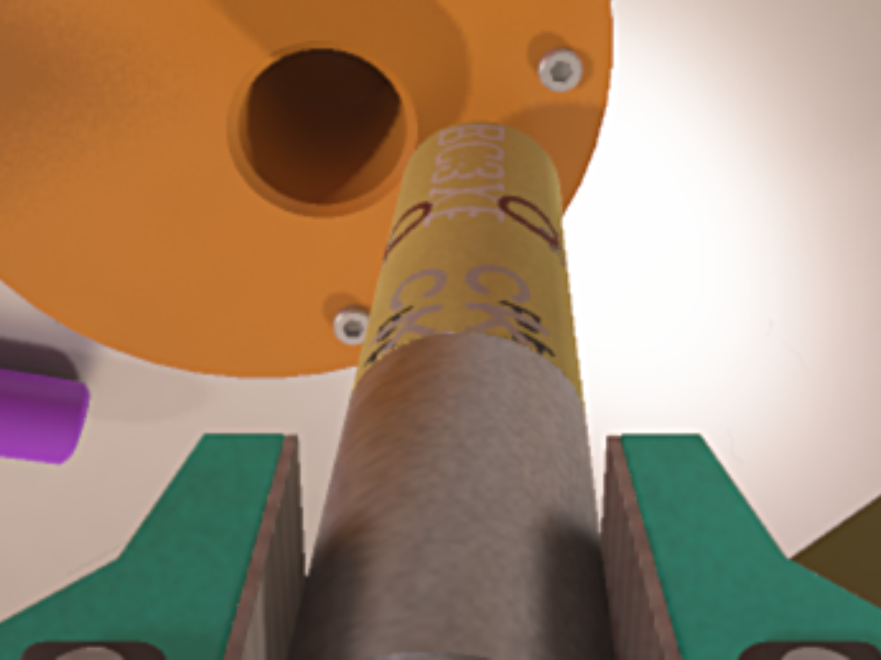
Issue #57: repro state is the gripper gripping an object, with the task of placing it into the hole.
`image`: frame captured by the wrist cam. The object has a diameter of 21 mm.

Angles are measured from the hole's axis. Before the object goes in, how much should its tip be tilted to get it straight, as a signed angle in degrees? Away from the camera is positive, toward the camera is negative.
+3.3°
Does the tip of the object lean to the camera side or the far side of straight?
It leans to the camera side, by 3.3°.
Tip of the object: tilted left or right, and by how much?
Right by 7.9°
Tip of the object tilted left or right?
Right
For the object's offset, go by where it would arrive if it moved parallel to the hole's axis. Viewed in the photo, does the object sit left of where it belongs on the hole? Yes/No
No
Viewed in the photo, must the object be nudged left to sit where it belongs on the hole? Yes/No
Yes
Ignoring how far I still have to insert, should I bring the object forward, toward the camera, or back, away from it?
I should bring it forward.
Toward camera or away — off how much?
6 mm away from the camera.
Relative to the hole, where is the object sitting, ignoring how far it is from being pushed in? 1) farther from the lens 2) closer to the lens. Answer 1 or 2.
1
